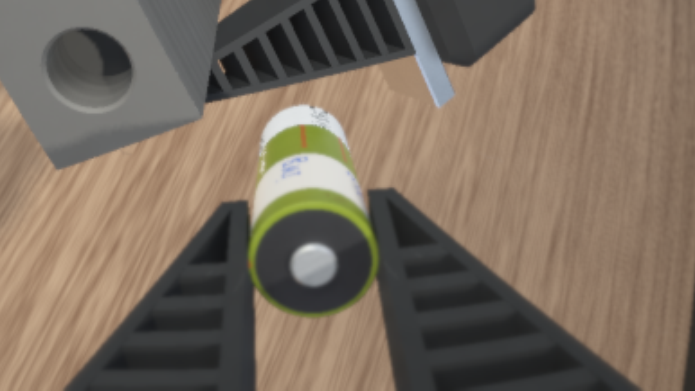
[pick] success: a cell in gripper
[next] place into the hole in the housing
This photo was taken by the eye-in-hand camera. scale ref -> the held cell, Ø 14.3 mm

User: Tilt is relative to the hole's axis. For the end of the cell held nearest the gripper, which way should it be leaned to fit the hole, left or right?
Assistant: right
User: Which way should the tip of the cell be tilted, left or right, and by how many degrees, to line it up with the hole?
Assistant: Left, 4 degrees
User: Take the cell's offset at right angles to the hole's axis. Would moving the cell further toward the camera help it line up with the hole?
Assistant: Yes
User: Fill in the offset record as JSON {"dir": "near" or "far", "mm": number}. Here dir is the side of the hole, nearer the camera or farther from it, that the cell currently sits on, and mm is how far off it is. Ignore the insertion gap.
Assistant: {"dir": "far", "mm": 4.2}
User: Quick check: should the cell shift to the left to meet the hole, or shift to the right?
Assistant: It should shift to the left.
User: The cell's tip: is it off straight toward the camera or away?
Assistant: Away, by 17°.
